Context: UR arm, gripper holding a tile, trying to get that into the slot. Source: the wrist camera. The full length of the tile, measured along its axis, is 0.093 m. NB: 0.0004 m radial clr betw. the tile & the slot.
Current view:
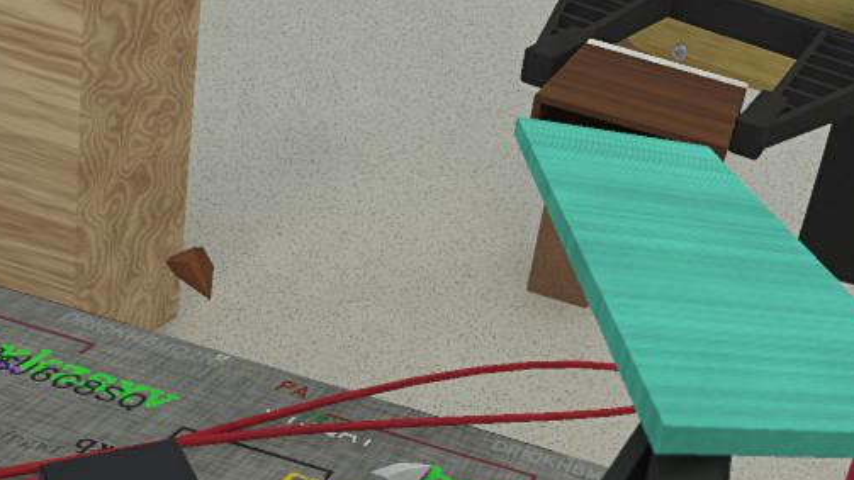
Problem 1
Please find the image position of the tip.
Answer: x=614, y=140
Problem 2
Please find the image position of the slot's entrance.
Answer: x=627, y=137
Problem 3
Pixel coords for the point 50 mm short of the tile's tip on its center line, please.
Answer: x=699, y=258
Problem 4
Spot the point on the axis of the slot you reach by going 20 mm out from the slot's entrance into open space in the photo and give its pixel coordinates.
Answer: x=602, y=176
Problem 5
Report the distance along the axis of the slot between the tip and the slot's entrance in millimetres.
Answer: 17.7 mm
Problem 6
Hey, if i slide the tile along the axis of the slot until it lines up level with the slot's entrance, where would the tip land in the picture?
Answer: x=635, y=108
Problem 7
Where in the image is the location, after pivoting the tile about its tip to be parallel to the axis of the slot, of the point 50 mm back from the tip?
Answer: x=526, y=276
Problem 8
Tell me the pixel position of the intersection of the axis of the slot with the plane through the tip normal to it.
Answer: x=606, y=171
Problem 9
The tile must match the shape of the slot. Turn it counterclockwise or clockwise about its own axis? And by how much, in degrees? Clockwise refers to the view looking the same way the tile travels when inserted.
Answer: counterclockwise, 0.3 degrees
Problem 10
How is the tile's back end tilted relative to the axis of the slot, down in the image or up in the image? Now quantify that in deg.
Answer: up, 1.0 degrees
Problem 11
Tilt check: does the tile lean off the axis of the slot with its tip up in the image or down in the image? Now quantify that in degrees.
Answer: down, 1.0 degrees
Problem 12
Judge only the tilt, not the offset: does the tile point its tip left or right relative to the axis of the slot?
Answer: left
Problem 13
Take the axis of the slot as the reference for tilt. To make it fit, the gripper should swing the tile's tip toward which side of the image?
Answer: Right
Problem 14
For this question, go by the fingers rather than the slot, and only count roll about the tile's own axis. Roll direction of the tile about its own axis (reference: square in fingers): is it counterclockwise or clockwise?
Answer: clockwise
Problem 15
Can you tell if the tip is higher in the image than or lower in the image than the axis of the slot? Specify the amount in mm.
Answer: higher, 5.6 mm
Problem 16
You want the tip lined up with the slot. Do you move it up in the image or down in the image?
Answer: down
